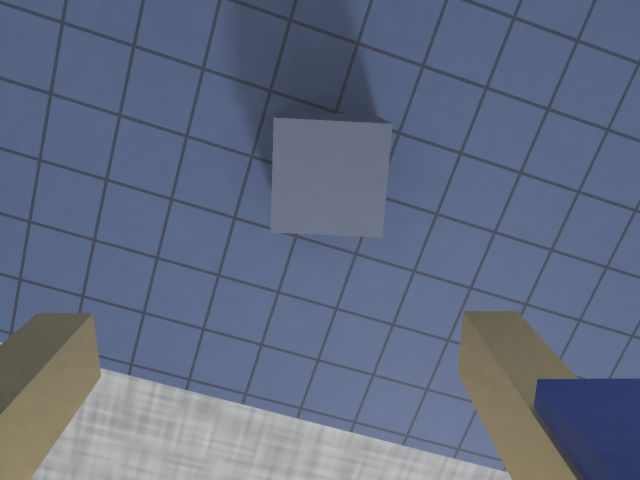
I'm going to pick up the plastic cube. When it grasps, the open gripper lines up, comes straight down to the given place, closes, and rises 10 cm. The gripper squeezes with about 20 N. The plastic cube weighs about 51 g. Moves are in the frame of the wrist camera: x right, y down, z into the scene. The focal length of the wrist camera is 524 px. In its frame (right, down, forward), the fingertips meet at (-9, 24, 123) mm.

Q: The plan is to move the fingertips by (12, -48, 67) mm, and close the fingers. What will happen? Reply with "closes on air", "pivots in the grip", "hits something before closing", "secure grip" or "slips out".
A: secure grip

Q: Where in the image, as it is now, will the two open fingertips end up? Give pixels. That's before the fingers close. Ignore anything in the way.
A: (209, 174) and (443, 174)

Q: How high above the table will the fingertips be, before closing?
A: 22 mm
